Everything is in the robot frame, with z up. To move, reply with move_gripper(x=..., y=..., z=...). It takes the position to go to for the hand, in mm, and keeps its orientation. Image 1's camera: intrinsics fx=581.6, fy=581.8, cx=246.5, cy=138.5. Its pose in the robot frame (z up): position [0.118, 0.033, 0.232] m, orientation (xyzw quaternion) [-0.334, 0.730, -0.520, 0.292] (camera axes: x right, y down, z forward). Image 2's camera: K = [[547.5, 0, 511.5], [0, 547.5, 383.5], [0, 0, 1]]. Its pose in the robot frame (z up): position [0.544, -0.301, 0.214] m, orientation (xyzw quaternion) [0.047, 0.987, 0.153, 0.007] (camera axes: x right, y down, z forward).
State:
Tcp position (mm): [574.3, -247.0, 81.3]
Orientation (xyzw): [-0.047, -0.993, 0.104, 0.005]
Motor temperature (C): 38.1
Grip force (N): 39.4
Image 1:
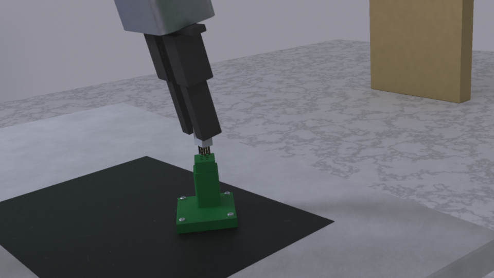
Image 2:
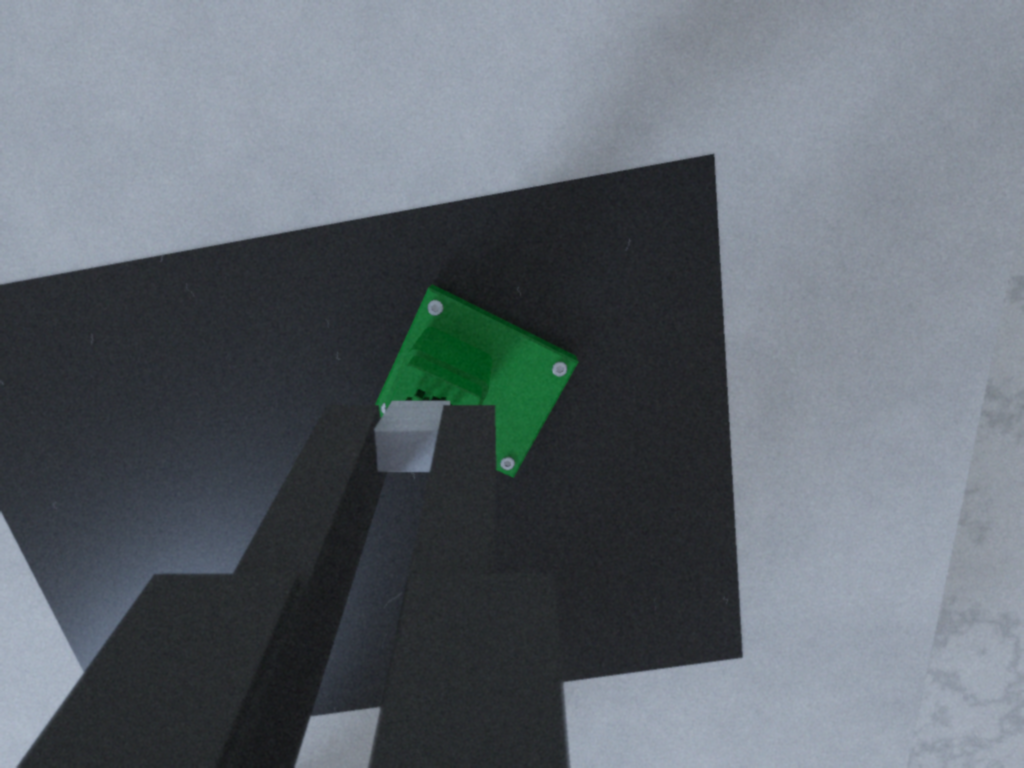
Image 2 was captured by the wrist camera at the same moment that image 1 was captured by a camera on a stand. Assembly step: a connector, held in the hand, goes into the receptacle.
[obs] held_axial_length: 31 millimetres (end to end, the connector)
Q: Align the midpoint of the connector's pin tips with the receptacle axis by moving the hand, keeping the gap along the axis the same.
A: move_gripper(x=573.4, y=-245.7, z=81.3)

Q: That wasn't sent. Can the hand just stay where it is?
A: move_gripper(x=574.3, y=-247.0, z=81.3)
